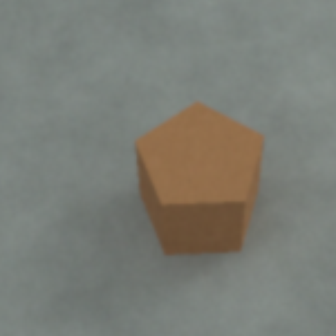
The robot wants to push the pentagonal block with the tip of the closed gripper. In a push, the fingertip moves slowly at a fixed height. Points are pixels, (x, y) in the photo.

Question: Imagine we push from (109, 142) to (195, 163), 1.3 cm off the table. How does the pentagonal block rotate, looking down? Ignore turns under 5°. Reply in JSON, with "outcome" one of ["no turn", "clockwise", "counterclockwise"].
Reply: {"outcome": "clockwise"}
